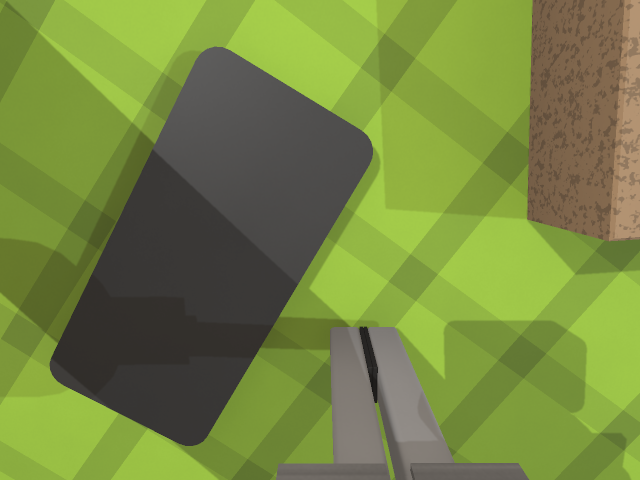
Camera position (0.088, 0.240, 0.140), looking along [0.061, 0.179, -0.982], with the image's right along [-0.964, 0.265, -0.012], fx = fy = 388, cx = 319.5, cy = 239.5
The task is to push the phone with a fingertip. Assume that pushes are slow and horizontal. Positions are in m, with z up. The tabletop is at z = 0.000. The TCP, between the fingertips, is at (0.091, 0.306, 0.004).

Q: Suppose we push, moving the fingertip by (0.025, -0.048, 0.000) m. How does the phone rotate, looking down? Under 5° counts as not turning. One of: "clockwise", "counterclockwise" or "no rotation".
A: counterclockwise
